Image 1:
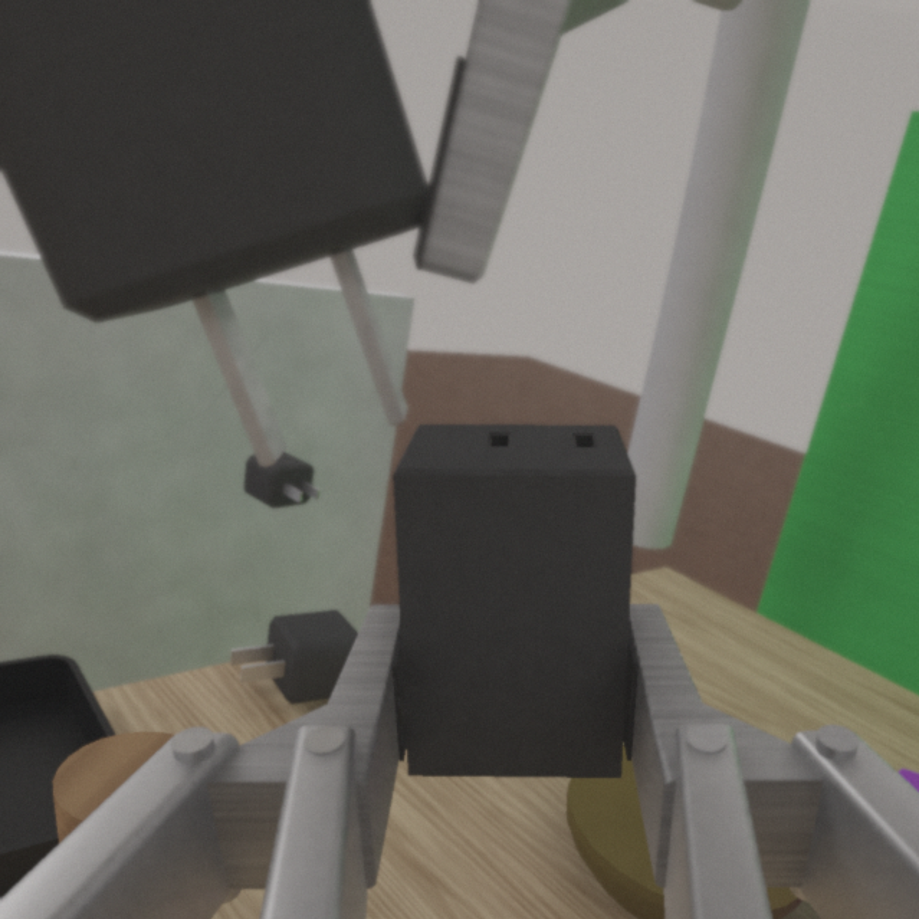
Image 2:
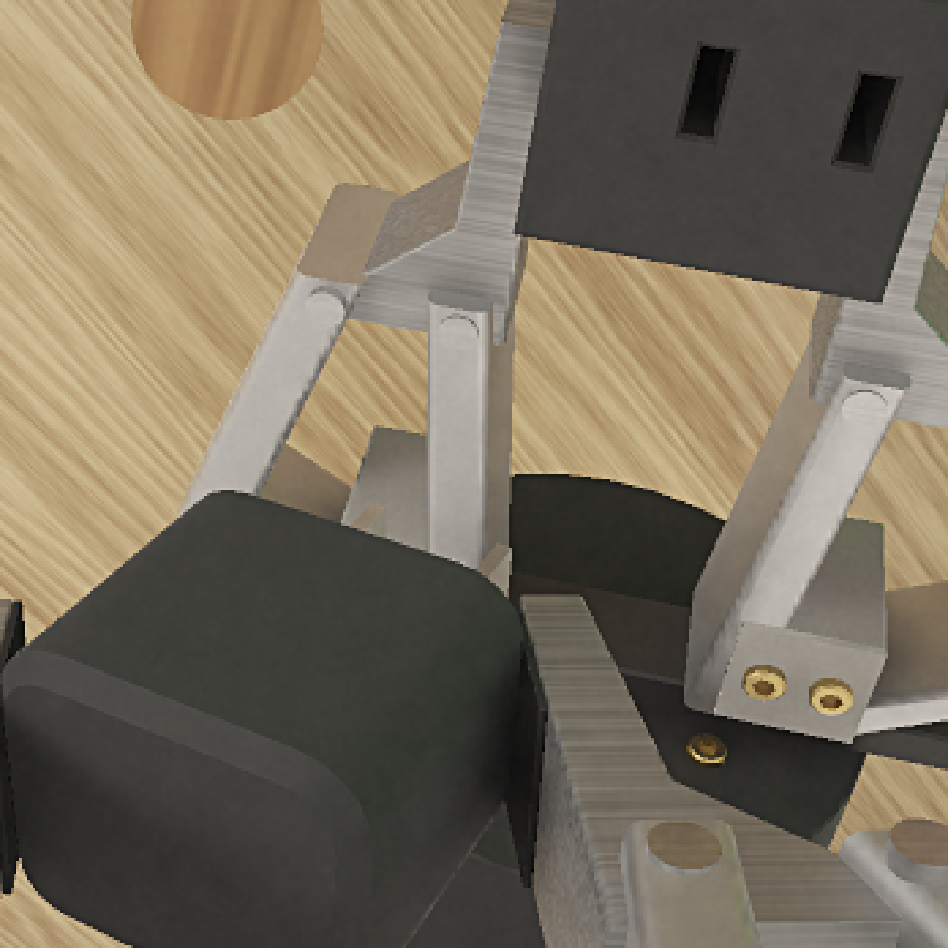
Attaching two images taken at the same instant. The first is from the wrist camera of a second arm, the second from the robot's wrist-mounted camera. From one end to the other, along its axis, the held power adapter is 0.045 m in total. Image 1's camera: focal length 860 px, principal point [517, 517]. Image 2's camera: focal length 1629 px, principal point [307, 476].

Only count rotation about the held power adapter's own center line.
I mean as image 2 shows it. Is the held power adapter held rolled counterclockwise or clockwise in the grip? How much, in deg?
0°

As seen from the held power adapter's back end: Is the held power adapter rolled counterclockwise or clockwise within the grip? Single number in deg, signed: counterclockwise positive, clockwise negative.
0
